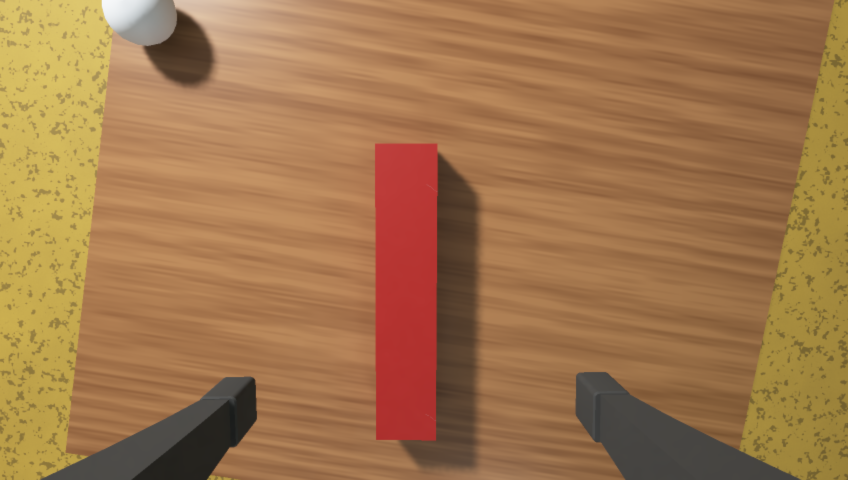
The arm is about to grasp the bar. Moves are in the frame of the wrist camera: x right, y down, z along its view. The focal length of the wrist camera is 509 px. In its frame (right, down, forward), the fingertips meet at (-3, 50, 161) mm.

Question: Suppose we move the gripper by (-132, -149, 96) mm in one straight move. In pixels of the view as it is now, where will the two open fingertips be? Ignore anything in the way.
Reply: (58, 45) and (257, 42)

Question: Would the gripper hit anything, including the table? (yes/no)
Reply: no

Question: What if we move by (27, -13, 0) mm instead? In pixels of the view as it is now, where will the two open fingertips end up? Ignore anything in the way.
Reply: (341, 357) and (659, 353)

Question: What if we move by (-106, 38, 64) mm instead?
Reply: (64, 438) and (292, 435)
